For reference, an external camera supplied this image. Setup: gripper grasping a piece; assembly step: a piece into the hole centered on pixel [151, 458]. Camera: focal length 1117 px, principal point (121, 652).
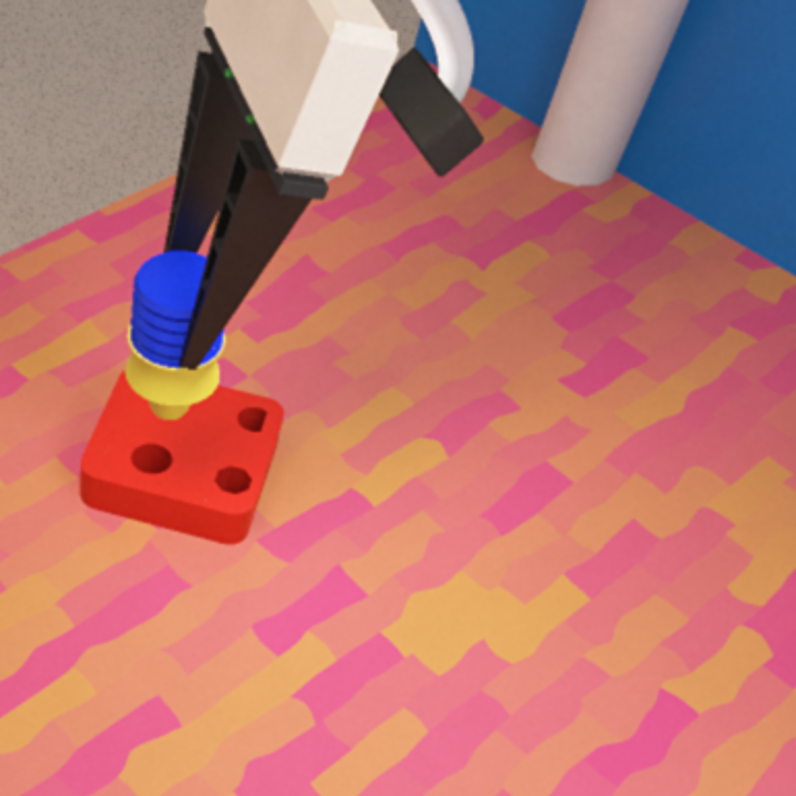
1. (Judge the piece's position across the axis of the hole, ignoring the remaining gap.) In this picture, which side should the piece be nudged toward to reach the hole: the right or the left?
It should be nudged toward the left.
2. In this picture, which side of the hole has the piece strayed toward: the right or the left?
It has strayed toward the right.
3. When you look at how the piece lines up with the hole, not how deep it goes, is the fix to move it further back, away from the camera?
Yes
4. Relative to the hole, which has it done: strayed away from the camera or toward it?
toward
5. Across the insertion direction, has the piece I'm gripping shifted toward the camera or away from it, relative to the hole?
It has shifted toward the camera.
